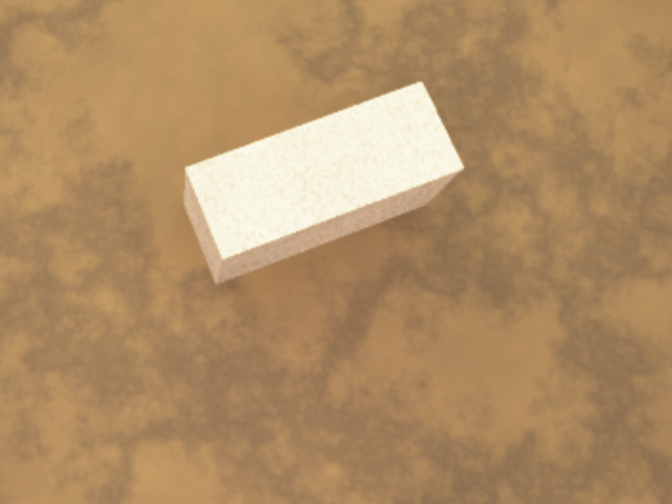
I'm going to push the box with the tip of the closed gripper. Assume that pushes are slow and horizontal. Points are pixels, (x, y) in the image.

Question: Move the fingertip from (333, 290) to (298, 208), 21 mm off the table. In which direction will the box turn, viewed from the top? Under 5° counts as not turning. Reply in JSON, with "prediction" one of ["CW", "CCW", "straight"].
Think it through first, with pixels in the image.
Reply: In the image, it goes mostly up.
The center of mass is at (314, 187).
The push's line passes left of the center of mass.
Pushing up, left of the center of mass, turns it clockwise.
Answer: {"prediction": "CW"}
